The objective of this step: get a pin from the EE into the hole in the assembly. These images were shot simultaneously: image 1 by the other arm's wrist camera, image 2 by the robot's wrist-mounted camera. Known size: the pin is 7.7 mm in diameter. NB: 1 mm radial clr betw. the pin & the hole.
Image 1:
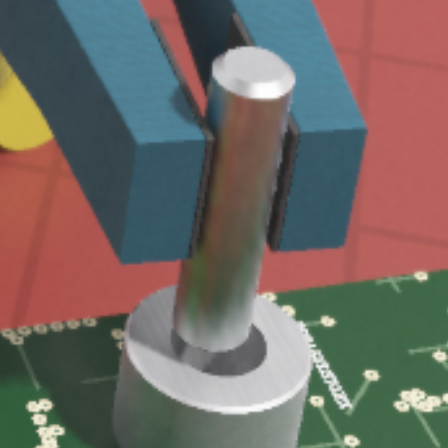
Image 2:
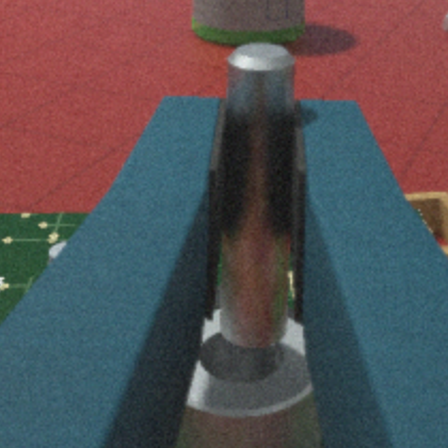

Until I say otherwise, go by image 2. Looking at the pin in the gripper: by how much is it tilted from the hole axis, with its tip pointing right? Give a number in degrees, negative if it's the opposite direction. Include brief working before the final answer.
Tip at (253, 335)
30 mm back along its center line: (261, 72)
If it were straight, that would be at (260, 72)
The difference has a component of 0.2 px right
At about 8.87 px/mm, that's 0.2 / 8.87 = 0.0 mm
Its upper end leans asin(0.0 / 30) = 0° that way
Final answer: 0

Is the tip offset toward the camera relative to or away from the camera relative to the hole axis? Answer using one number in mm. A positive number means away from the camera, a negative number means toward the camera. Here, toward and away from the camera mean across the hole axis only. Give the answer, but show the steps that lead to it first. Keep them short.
Image 2: tip at (253, 335), hole at (240, 354)
Image 1: tip at (209, 331), hole at (218, 342)
Let g be the gap along the axis, d the offset away from image 2's camera, and s the offset to the right in image 2
s ≈ 1.3 mm
In image 2 it looks 1.9 mm out along the axis: 0.84 g + 0.55 d = 1.9
In image 1 it looks 0.9 mm out along the axis: 0.75 g - 0.6 d - 0.27 s = 0.9
Solving: g = 2.0 mm, d = 0.4 mm
Final answer: +0.4

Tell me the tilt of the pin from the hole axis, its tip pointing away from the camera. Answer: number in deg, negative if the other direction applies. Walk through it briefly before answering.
If it were straight, the pin would be seen about 58° from end-on
It's seen about 58° from end-on
Its upper end leans 58 - 58 = 0°
Final answer: 0

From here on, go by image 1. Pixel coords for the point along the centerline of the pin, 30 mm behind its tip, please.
(251, 86)

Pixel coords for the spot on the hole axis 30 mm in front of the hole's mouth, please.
(260, 99)

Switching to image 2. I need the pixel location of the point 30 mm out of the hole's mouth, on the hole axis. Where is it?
(248, 90)

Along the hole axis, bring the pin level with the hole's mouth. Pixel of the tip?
(252, 352)

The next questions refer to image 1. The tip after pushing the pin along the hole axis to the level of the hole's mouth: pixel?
(206, 346)

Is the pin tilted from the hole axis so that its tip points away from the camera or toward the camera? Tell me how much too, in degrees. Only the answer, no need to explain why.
0 degrees
